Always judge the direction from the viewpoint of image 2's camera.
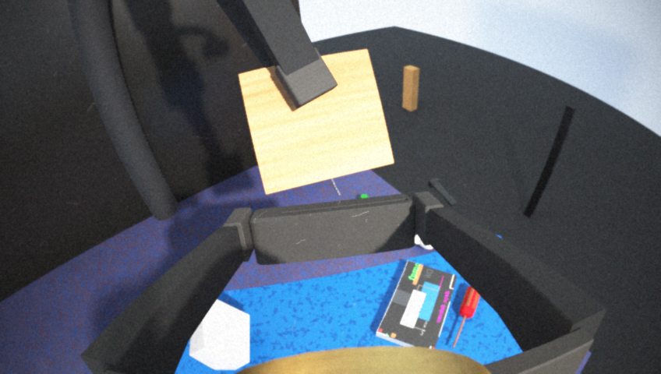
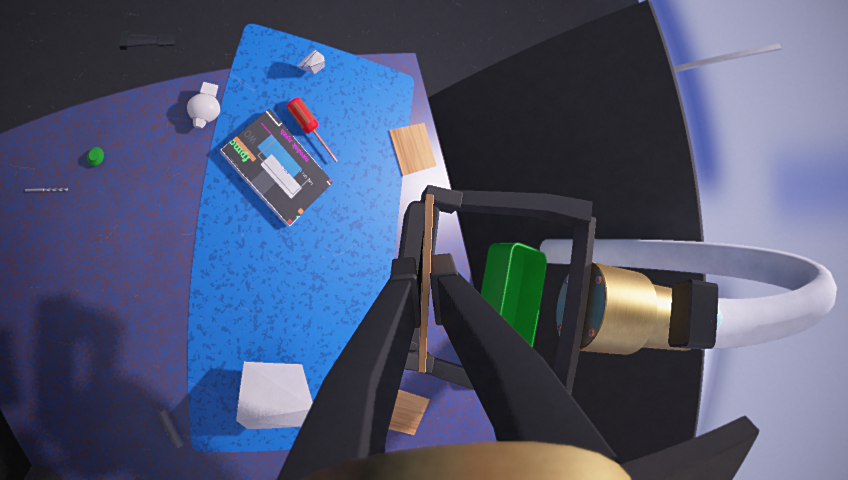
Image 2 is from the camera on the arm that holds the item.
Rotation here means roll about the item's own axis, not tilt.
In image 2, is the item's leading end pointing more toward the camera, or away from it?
Away

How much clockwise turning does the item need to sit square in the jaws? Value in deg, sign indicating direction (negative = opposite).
-8
